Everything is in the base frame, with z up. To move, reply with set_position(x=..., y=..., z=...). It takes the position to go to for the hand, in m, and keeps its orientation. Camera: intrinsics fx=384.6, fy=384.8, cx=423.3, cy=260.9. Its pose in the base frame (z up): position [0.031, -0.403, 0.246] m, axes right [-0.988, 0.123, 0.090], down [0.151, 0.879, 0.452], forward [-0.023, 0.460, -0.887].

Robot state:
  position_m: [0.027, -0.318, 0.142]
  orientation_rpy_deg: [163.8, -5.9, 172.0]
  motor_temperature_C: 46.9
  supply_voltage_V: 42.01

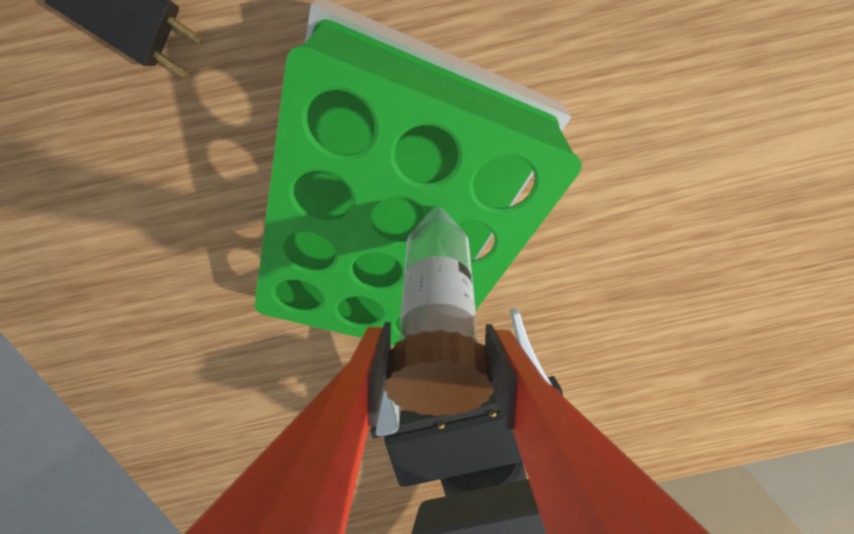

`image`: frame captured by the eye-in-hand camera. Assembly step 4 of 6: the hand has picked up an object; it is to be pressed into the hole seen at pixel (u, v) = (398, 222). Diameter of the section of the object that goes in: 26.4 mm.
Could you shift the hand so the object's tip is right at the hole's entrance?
set_position(x=0.046, y=-0.315, z=0.138)
